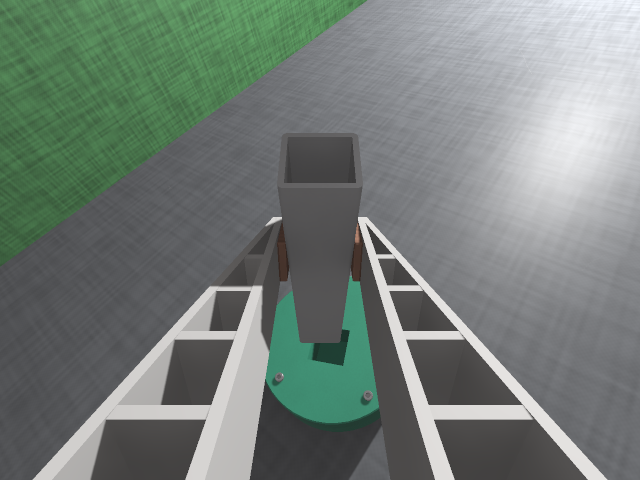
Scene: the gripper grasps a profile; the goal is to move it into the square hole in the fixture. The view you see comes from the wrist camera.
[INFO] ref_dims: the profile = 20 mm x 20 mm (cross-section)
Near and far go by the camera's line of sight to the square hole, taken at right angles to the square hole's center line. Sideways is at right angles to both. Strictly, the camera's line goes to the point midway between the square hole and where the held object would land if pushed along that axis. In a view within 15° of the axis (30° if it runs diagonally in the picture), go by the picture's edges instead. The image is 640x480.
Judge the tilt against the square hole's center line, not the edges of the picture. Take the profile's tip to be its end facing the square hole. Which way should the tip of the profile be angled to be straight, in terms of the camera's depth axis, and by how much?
Toward the camera, 6°
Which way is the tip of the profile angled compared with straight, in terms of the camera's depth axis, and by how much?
Away from the camera, 6°
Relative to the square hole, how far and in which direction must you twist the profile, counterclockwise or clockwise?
Twist it 13° clockwise.
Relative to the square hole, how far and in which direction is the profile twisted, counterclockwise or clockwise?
It's twisted 13° counterclockwise.
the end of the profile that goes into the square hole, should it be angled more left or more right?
right
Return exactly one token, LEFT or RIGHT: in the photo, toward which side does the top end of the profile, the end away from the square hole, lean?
RIGHT
